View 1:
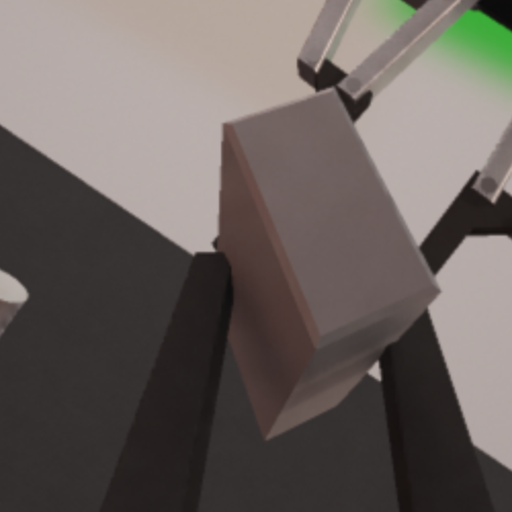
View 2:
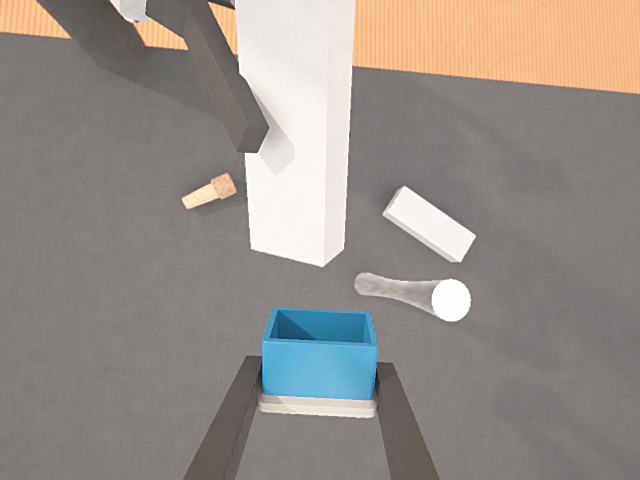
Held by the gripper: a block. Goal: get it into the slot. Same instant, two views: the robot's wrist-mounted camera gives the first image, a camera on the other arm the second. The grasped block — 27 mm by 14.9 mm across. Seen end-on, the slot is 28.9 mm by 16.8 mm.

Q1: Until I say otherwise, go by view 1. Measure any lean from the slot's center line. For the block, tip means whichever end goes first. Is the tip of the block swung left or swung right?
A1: It's swung left.

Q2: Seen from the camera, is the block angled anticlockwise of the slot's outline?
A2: No

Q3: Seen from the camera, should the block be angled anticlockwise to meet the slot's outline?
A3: Yes

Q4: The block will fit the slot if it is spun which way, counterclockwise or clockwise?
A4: counterclockwise

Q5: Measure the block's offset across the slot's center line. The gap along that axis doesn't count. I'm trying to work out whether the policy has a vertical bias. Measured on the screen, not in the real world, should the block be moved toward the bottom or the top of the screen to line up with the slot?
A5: Top

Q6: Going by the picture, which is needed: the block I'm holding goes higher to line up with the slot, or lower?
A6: higher

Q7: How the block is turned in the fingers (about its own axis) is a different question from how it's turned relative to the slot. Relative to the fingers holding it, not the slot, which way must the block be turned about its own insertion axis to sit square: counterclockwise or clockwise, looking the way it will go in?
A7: Clockwise

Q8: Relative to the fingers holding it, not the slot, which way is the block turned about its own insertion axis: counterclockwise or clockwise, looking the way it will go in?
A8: Counterclockwise

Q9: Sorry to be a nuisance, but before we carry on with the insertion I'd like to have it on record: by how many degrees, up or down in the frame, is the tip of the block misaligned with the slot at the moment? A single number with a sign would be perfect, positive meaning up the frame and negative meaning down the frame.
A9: -3°

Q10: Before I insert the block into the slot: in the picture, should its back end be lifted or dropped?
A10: Dropped

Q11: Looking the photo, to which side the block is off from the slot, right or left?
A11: Left

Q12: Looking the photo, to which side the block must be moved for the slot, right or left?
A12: Right

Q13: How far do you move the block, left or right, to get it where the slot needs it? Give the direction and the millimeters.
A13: 3.1 mm right
